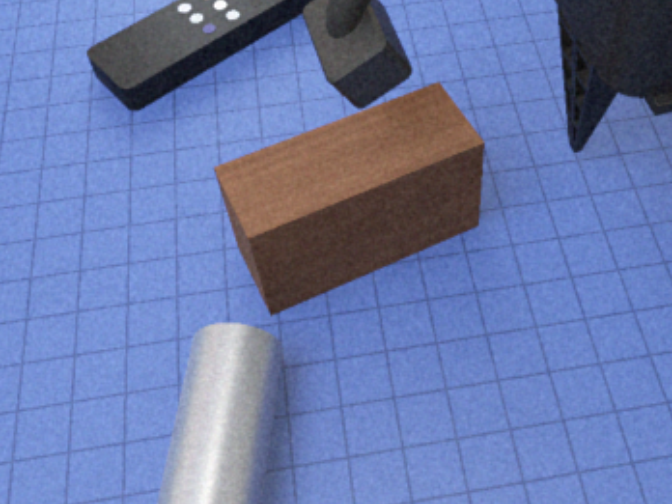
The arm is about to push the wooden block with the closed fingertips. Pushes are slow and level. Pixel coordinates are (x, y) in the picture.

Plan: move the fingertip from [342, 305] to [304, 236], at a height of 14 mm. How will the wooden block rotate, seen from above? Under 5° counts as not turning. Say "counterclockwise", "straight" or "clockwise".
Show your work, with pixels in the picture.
In the picture, it goes mostly up.
The center of mass is at [355, 198]. Projected to the push's height, it's at [357, 219].
The push's line passes left of the center of mass.
Pushing up, left of the center of mass, turns it clockwise.
Answer: clockwise
